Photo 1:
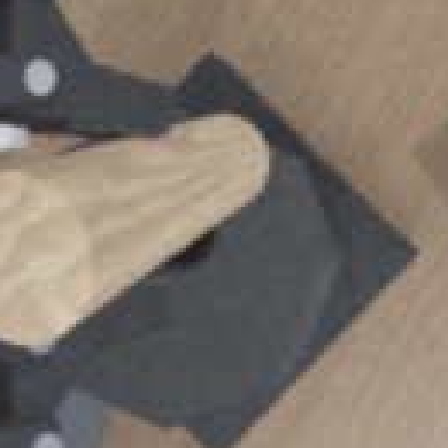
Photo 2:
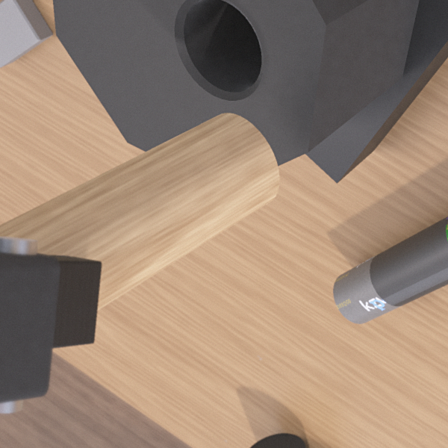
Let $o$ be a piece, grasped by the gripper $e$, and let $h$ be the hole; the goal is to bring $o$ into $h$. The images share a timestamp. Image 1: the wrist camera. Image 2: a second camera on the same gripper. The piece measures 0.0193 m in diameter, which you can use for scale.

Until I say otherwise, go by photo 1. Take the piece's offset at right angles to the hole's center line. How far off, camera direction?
15.9 mm too close to the camera.

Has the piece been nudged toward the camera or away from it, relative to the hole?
Toward it

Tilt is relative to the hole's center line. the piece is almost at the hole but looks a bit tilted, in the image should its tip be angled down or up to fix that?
its tip should be angled down.

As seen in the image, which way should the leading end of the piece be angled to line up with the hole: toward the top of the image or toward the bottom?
bottom

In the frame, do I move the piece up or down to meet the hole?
down

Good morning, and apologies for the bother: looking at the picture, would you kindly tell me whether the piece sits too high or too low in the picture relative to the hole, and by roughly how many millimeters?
Too high, by 14.3 mm

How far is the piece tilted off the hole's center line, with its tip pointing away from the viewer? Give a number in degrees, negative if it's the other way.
-0.1
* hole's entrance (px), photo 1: [172, 226]
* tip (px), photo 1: [223, 161]
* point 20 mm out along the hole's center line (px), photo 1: [143, 228]
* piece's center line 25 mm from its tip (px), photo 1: [187, 177]
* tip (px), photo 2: [242, 160]
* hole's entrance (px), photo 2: [218, 48]
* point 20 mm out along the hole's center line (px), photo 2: [154, 83]
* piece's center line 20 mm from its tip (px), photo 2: [164, 204]
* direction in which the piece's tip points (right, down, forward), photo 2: [0.61, -0.50, 0.62]
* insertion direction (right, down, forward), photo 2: [0.47, -0.53, 0.70]
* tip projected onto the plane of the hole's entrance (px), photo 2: [289, 126]
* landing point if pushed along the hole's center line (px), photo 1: [242, 165]

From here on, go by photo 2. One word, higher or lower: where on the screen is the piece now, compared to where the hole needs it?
lower

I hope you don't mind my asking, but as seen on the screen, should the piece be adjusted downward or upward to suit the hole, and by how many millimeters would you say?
Upward, 20.7 mm

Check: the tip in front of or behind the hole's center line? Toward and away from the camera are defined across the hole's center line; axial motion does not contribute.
in front

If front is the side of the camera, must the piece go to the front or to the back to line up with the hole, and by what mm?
To the back, 5.3 mm.
